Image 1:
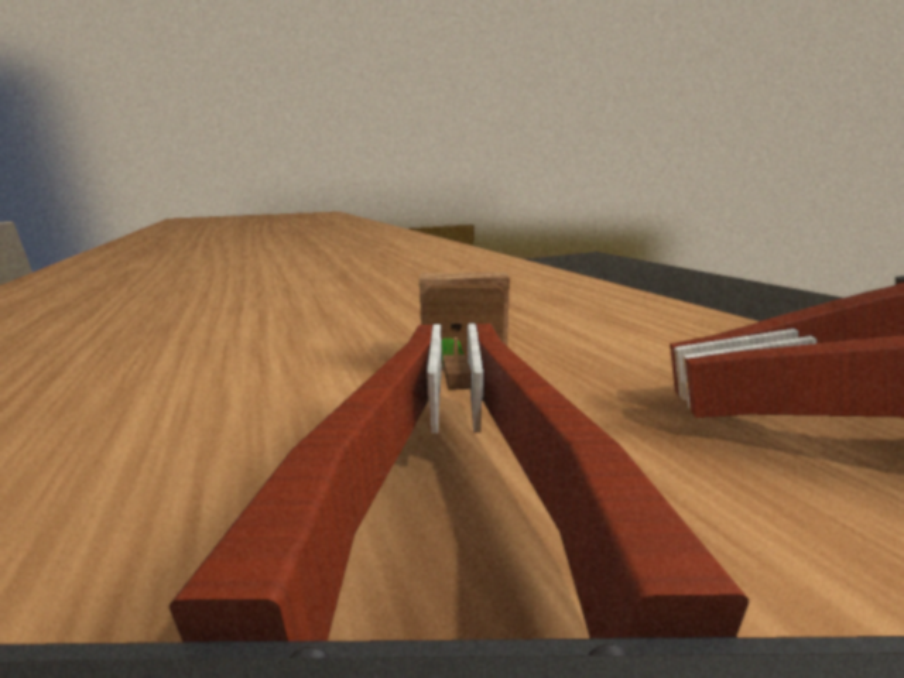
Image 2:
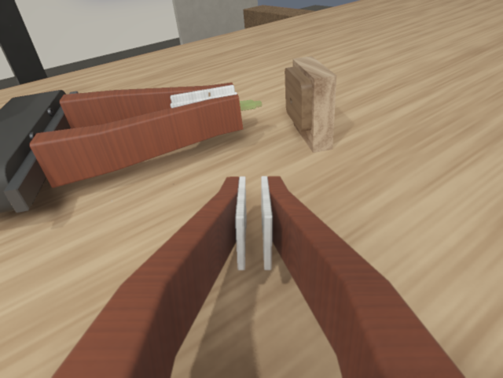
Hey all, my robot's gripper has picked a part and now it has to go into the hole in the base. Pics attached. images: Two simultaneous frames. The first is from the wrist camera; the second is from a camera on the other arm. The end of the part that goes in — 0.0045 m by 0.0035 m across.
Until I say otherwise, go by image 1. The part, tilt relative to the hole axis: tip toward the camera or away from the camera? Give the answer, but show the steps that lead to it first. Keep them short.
Tip at [447, 341]
30 mm back along its center line: [455, 366]
If it were straight, that would be at [446, 372]
The difference has a component of 5.8 px toward the camera
At about 2.64 px/mm, that's 5.8 / 2.64 = 2.2 mm
Its rear end leans asin(2.2 / 30) = 4° that way, so its tip points away from the camera
Answer: Away
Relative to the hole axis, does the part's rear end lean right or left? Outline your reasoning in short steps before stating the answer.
Tip at [447, 341]
30 mm back along its center line: [455, 366]
If it were straight, that would be at [446, 372]
The difference has a component of 9.0 px right
At about 2.91 px/mm, that's 9.0 / 2.91 = 3.1 mm
Its rear end leans asin(3.1 / 30) = 6° that way, so its tip points left
Answer: Right
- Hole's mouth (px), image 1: [456, 326]
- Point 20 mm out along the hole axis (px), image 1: [456, 342]
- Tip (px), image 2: [260, 103]
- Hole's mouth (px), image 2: [291, 101]
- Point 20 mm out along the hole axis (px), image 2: [260, 106]
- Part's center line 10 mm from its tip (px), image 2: [245, 105]
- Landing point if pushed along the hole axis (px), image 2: [289, 98]
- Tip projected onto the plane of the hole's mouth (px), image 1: [447, 326]
